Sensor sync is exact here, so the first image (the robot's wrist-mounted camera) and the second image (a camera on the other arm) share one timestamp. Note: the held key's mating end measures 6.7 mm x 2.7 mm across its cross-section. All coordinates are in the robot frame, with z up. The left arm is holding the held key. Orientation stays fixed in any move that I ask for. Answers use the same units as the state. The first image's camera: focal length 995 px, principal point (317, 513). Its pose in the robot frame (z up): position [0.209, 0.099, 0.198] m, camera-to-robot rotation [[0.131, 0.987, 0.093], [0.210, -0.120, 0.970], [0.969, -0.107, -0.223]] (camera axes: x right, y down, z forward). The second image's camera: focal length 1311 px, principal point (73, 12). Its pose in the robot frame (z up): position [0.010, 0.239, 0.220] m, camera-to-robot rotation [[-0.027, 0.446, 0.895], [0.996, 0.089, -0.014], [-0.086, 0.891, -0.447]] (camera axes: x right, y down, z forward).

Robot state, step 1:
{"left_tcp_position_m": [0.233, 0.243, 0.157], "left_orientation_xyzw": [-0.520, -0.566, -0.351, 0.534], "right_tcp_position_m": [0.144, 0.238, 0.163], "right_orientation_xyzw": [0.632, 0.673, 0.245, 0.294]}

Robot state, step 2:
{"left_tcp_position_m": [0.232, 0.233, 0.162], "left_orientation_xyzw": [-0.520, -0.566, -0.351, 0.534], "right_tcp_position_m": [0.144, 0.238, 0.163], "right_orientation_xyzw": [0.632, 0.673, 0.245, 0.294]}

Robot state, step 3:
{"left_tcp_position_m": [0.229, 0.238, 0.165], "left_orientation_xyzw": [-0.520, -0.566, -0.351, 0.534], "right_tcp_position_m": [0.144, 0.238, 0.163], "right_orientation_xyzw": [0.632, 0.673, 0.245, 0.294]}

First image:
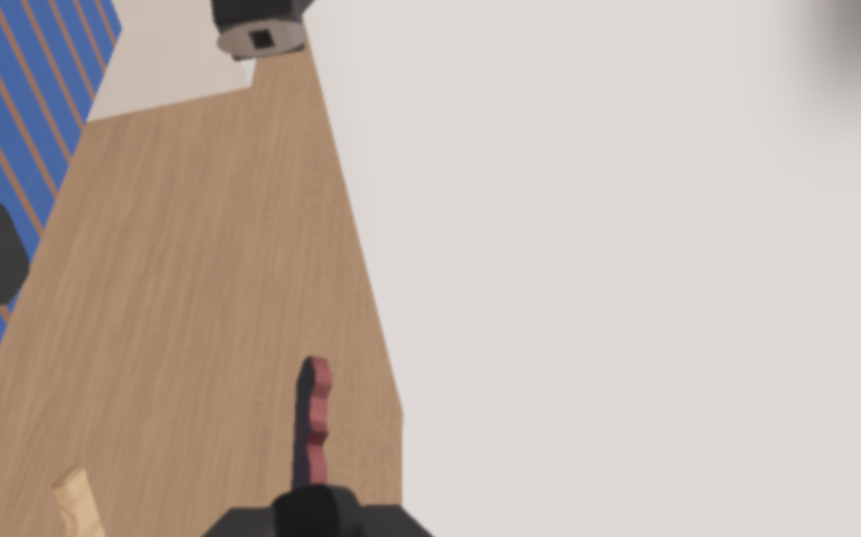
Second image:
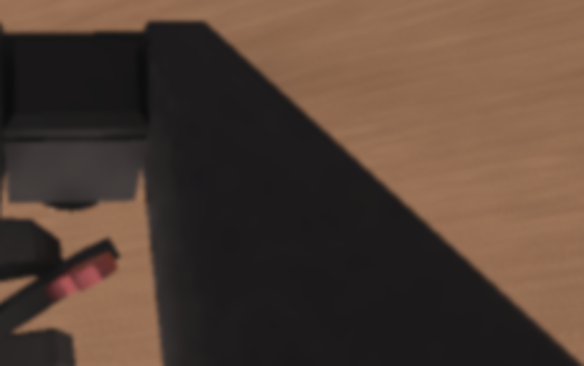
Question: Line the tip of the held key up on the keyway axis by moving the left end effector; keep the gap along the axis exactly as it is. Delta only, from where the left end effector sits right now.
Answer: [0.000, -0.006, -0.001]

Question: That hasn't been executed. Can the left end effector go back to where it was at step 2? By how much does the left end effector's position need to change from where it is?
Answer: [0.003, -0.005, -0.003]

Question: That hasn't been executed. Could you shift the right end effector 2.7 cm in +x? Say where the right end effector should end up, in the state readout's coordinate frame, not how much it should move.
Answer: [0.171, 0.238, 0.163]
